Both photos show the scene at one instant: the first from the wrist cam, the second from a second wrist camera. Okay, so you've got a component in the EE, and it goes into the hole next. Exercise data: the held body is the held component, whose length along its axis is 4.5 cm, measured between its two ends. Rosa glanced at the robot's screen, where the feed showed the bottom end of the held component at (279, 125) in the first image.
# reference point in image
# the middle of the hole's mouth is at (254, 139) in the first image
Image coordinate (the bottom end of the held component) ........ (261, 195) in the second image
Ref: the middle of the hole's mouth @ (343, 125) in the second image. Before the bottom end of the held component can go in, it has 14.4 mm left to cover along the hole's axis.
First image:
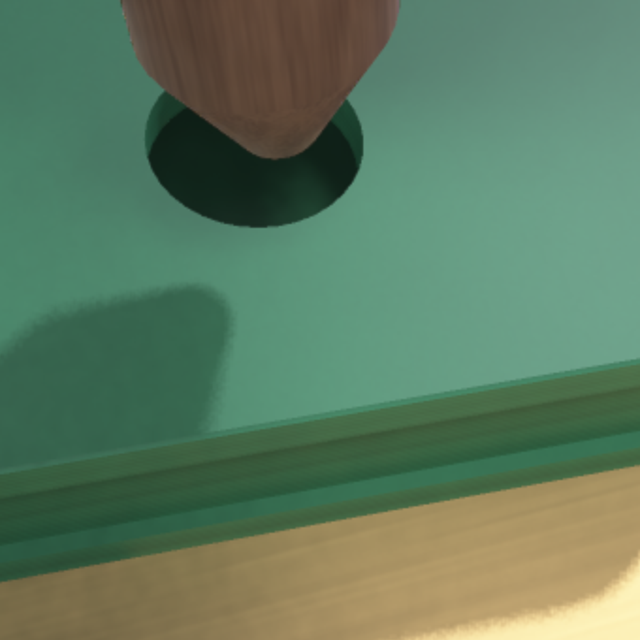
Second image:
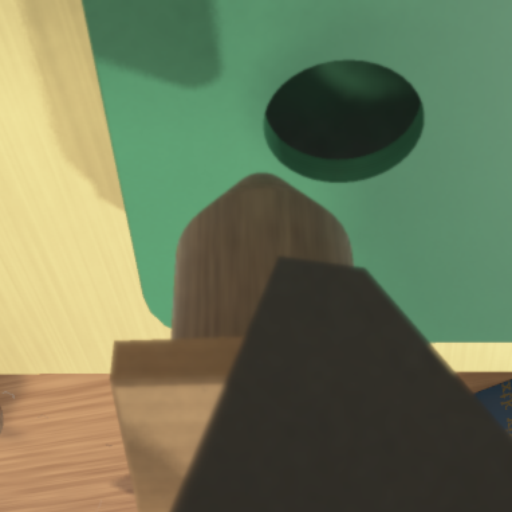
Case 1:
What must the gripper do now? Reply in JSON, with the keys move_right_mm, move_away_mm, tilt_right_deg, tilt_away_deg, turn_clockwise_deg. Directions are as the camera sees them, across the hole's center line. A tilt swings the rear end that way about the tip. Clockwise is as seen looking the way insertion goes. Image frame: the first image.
{"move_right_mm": -2.3, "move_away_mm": 11.5, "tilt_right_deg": 9, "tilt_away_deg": 1, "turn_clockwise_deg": 0}
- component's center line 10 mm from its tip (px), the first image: (267, 39)
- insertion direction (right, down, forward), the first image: [-0.03, 0.40, 0.92]
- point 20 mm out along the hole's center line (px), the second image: (349, 231)
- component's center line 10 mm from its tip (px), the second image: (263, 244)
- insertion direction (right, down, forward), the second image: [0.00, -0.84, 0.55]
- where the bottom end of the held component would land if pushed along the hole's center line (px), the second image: (262, 121)
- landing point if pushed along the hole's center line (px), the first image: (270, 228)
